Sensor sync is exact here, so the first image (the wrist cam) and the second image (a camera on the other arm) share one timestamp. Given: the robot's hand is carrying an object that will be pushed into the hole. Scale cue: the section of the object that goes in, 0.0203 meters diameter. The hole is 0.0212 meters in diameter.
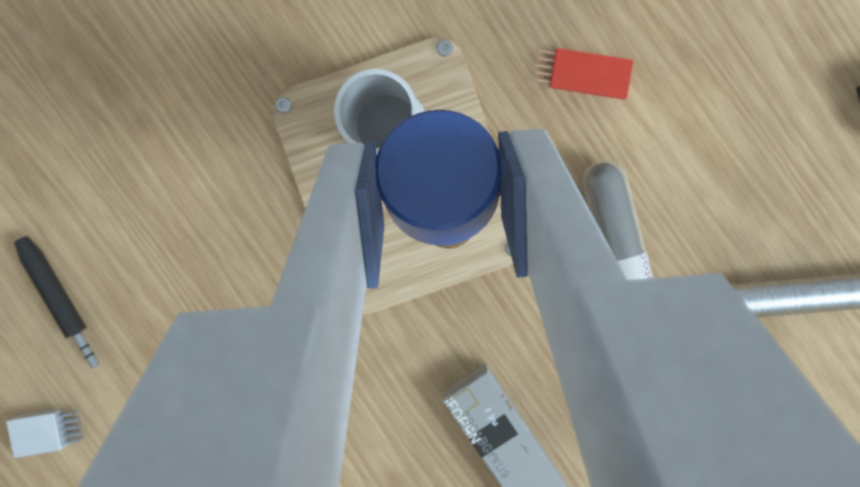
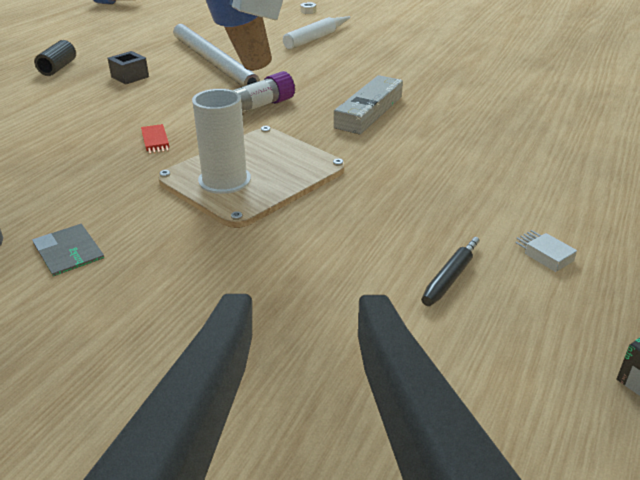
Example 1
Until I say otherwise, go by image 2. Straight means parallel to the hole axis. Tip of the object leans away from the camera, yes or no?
Yes

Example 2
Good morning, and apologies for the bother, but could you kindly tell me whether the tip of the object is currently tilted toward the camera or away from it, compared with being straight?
Away

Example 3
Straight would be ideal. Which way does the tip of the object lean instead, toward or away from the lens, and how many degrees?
Away from the lens, 10°

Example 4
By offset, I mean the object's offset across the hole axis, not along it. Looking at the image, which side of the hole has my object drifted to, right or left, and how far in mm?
Right, 22.5 mm

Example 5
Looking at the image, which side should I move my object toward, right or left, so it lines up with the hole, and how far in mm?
Left, 22.5 mm

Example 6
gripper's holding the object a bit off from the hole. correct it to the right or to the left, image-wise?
to the left

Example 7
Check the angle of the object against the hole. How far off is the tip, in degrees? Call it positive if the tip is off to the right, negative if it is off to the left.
+15°

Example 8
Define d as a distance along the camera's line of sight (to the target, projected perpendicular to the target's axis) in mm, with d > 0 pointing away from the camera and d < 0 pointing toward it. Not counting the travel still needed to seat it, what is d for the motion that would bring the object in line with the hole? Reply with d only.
-30.3

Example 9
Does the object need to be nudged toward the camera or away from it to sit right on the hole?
Toward it
